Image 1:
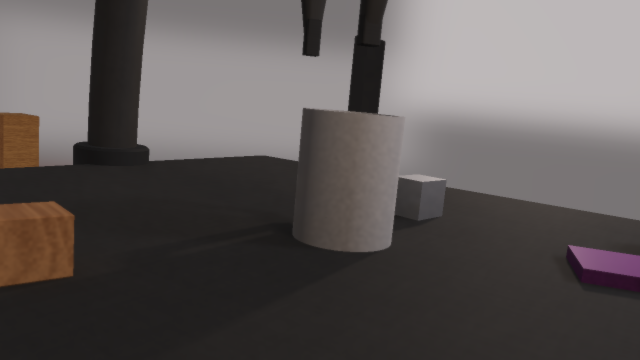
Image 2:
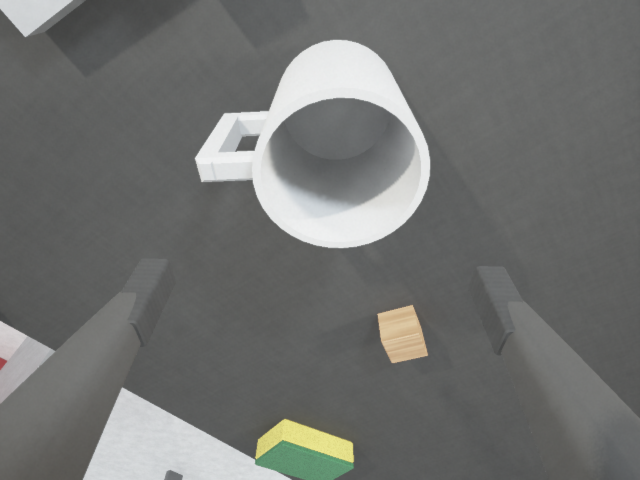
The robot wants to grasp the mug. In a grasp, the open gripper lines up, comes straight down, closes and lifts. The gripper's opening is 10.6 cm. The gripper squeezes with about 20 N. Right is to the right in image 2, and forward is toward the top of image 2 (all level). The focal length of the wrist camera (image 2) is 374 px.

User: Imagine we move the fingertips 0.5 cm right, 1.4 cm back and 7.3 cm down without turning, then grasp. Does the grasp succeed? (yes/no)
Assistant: no

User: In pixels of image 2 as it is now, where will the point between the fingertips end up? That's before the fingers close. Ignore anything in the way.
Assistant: (334, 200)

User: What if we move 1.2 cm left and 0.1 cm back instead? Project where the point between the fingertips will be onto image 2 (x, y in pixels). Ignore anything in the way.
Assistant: (287, 276)

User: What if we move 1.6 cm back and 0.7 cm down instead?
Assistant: (322, 292)
